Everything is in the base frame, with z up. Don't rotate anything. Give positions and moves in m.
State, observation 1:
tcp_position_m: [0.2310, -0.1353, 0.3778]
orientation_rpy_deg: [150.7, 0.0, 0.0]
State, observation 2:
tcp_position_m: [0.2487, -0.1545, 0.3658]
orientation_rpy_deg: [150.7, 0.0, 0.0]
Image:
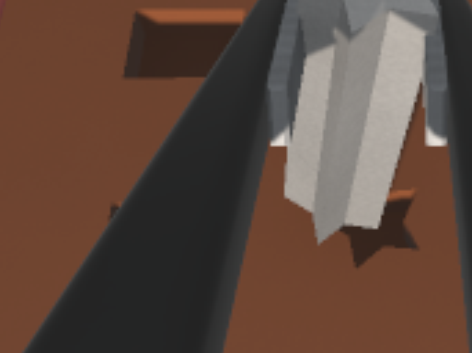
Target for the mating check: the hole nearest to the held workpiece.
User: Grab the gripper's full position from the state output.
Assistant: [0.2487, -0.1545, 0.3658]

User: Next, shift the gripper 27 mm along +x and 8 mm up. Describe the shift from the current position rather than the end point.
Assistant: [0.0270, 0.0000, 0.0080]
